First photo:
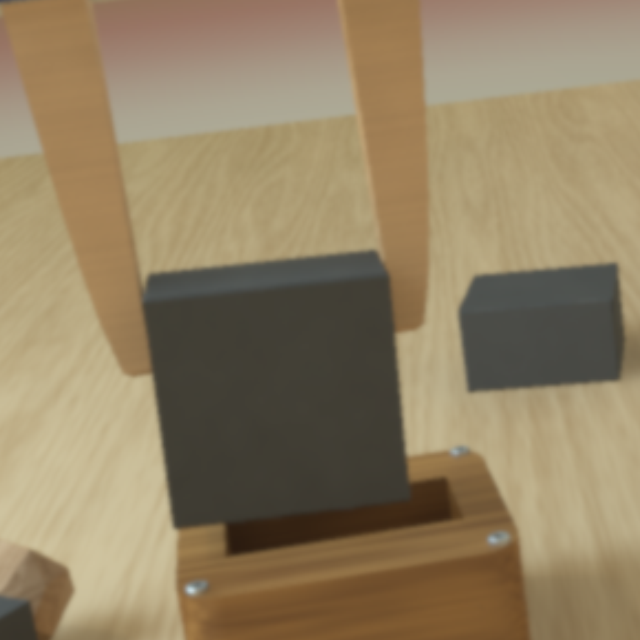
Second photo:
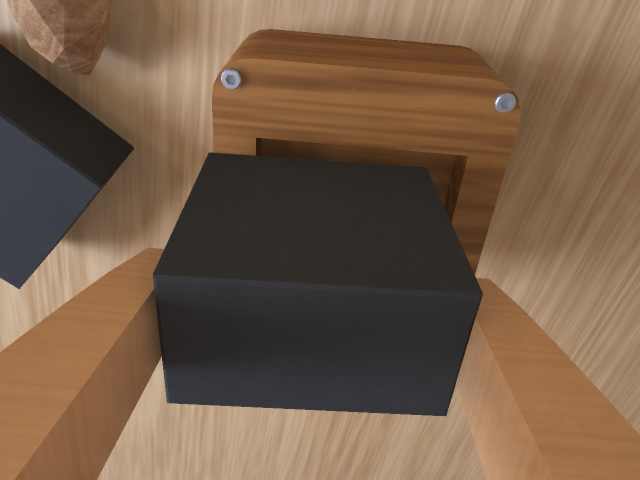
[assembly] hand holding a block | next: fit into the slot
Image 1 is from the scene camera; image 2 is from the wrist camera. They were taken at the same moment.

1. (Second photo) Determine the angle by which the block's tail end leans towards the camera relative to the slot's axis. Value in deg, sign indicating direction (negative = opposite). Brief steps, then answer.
Leading end at (314, 211)
50 mm back along its center line: (313, 329)
If it were straight, that would be at (303, 332)
The difference has a component of 2.8 px nearer to the camera
At about 3.73 px/mm, that's 2.8 / 3.73 = 0.8 mm
Its tail end leans asin(0.8 / 50) = 1° that way, so its leading end points further from the camera
=> 1
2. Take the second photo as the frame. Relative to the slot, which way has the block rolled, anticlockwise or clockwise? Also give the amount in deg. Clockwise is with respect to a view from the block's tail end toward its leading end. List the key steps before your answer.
Across its leading end, its midline runs from (214, 205) to (412, 218)
Matched to the slot, that would run from (214, 205) to (412, 218)
So it's rolled about 0°
=> 0 degrees
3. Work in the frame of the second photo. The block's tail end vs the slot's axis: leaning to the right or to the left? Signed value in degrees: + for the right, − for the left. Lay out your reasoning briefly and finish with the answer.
Leading end at (314, 211)
50 mm back along its center line: (313, 329)
If it were straight, that would be at (303, 332)
The difference has a component of 10.2 px to the right
At about 4.95 px/mm, that's 10.2 / 4.95 = 2.1 mm
Its tail end leans asin(2.1 / 50) = 2° that way, so its leading end points to the left
=> 2
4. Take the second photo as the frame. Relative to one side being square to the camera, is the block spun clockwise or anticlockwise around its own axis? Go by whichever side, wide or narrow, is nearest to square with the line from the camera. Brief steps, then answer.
Across its leading end, its midline runs from (214, 205) to (412, 218)
Square to the camera, that would run from (214, 211) to (413, 212)
So it's rolled about 4° clockwise
=> clockwise
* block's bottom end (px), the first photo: (290, 495)
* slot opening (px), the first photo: (340, 515)
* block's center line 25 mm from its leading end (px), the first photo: (279, 400)
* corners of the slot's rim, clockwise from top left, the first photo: (223, 511), (446, 476), (463, 519), (225, 557)
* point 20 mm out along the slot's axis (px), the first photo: (329, 441)
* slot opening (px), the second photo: (355, 199)
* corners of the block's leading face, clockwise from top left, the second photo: (212, 154), (422, 168), (404, 262), (215, 251)
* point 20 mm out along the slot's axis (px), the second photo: (357, 235)
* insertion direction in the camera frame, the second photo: [0.03, -0.54, 0.84]
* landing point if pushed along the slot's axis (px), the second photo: (315, 199)
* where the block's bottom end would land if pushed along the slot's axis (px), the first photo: (294, 524)
